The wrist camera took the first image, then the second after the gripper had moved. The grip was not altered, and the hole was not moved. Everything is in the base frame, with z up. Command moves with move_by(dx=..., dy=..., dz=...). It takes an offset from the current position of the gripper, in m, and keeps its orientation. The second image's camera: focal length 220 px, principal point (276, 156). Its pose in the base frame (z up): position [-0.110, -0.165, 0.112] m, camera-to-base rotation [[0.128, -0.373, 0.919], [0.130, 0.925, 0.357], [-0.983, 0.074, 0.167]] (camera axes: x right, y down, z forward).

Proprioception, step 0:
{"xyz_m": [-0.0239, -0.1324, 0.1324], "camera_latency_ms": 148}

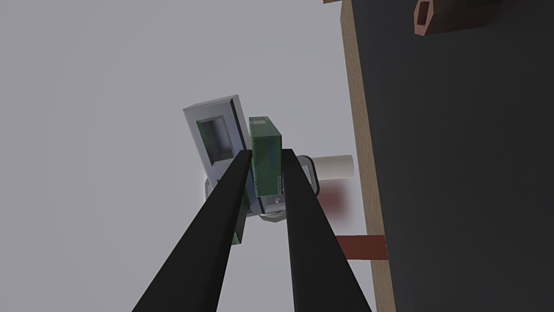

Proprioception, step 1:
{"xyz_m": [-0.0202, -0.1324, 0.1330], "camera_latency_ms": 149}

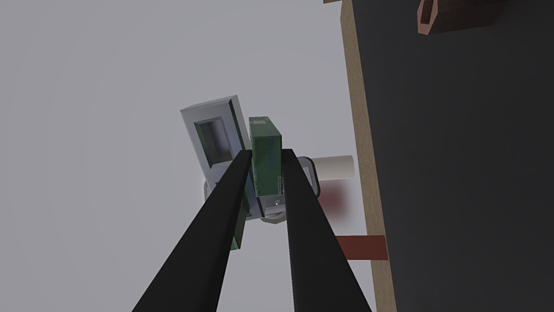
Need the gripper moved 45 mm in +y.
move_by(dx=0.0000, dy=0.0450, dz=0.0000)
